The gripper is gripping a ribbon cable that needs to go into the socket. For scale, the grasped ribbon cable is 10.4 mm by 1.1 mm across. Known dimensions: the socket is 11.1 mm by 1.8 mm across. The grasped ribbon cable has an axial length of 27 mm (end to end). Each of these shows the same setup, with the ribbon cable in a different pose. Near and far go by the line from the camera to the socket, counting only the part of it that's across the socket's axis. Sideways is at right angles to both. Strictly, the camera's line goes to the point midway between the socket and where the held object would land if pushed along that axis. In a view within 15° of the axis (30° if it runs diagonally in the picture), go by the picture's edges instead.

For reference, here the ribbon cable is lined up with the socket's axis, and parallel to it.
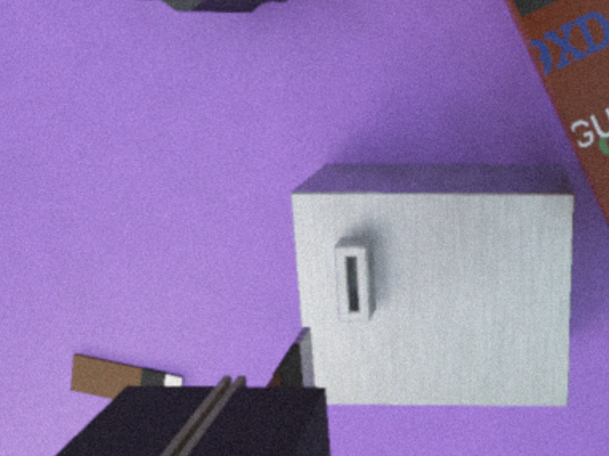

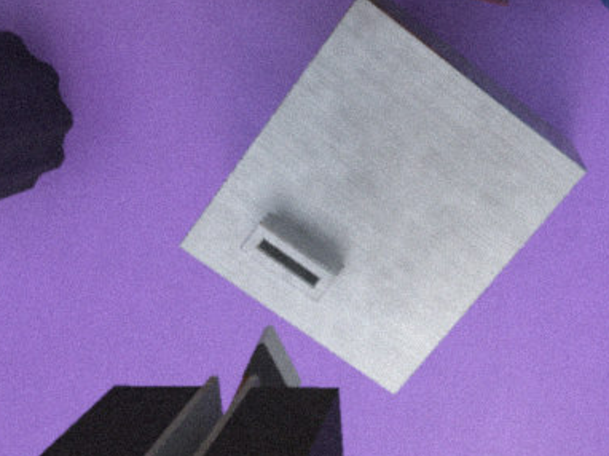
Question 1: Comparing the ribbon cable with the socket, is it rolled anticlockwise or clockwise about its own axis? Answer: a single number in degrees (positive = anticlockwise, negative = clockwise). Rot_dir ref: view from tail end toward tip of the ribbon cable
-34

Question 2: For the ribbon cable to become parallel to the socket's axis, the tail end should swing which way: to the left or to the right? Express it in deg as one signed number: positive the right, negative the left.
-9

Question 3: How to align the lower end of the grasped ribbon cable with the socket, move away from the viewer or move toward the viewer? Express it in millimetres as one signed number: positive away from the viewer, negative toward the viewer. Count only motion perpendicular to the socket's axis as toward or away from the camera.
-5.3
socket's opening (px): (287, 263)
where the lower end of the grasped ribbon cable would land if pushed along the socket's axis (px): (310, 314)
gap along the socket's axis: 10.5 mm

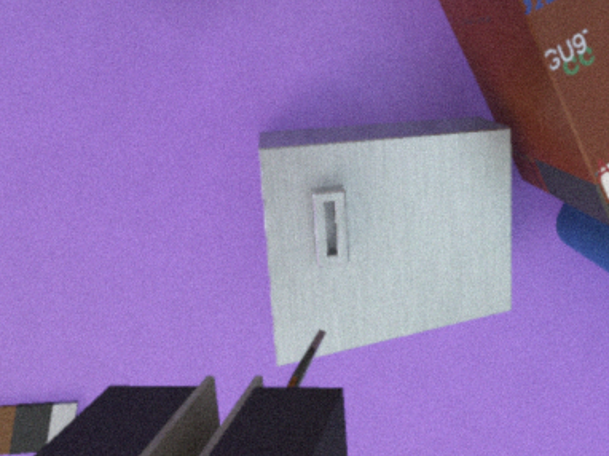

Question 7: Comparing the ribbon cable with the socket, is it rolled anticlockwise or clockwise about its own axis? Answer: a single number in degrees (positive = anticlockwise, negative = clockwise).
-26

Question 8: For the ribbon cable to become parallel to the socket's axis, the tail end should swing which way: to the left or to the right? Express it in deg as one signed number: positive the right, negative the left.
25

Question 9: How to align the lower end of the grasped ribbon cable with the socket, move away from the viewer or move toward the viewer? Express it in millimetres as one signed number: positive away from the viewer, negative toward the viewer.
-7.8
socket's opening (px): (331, 229)
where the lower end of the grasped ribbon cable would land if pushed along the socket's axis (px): (297, 278)
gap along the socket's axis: 28.8 mm

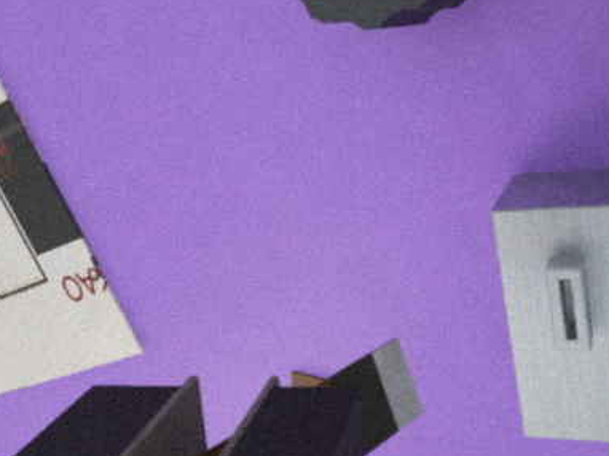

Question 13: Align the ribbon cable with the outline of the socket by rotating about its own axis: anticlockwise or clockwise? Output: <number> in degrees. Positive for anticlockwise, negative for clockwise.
-19

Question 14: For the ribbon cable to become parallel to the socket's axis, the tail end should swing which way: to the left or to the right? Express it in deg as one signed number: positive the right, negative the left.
29
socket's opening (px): (568, 311)
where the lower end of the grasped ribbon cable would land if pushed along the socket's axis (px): (456, 291)
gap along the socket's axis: 21.3 mm

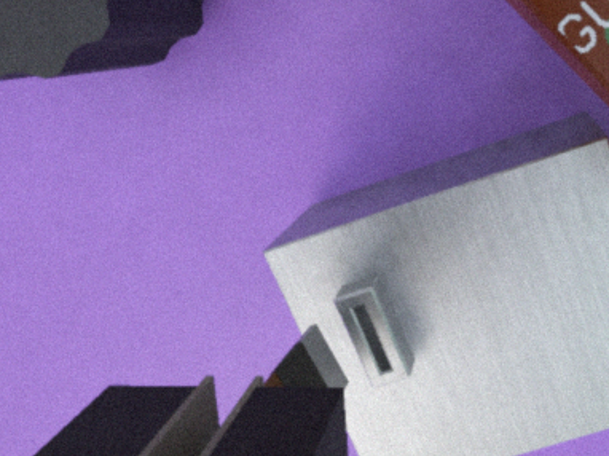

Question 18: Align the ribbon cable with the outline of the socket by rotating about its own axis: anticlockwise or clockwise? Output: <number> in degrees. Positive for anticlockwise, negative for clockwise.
-5

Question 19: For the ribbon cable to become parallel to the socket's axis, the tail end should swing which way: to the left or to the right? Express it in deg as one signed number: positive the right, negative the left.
6

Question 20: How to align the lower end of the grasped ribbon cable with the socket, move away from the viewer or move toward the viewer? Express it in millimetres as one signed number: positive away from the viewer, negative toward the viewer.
-4.5
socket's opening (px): (371, 340)
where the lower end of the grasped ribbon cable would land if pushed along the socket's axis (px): (330, 352)
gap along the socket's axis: 0.3 mm

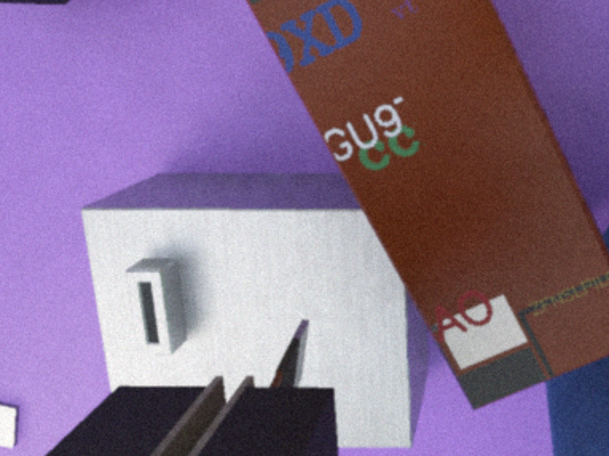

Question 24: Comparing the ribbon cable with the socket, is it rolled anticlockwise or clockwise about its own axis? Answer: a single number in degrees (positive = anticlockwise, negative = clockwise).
-12

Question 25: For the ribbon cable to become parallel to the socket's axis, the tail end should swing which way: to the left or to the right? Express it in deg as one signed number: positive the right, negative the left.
-5

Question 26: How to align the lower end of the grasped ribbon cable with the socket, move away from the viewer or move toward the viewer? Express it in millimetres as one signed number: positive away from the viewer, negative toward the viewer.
19.9
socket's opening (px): (148, 313)
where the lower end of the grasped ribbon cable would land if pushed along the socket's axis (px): (323, 313)
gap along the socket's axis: 9.4 mm

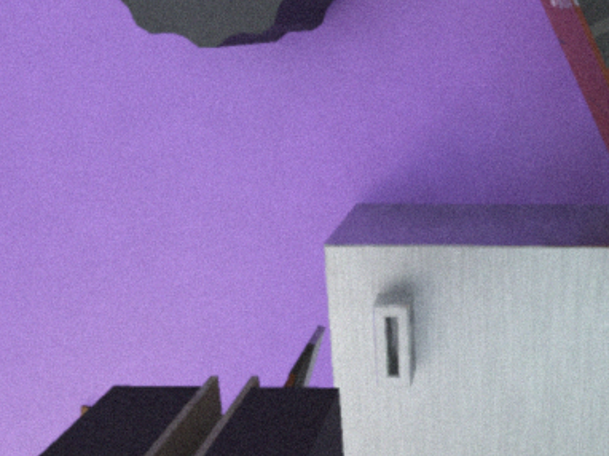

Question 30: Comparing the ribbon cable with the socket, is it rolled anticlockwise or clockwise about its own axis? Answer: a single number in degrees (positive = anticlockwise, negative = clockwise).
-19

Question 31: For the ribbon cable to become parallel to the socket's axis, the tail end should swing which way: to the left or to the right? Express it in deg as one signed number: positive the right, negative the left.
0

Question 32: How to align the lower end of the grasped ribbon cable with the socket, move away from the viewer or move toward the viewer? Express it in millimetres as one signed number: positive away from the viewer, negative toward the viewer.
2.0
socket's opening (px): (392, 347)
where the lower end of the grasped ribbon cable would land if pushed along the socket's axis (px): (337, 313)
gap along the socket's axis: 11.0 mm

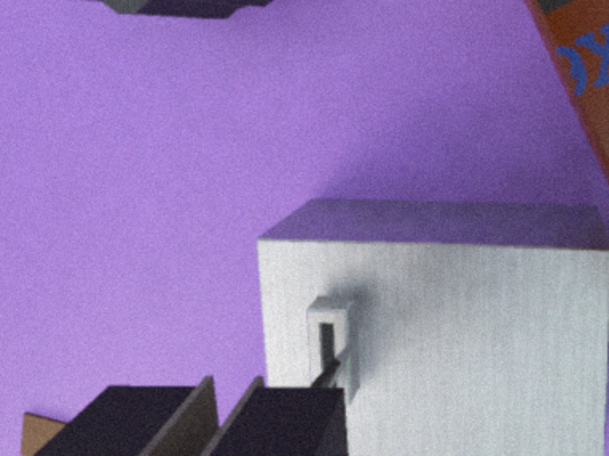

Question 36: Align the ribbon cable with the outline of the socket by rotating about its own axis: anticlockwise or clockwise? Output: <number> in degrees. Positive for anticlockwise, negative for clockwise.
29

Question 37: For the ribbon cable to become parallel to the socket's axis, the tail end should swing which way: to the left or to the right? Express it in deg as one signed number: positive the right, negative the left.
8

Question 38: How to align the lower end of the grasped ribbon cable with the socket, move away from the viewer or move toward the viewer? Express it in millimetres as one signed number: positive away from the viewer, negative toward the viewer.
-0.6
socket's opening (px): (328, 358)
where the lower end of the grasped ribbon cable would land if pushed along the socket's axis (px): (338, 369)
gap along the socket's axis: 0.9 mm
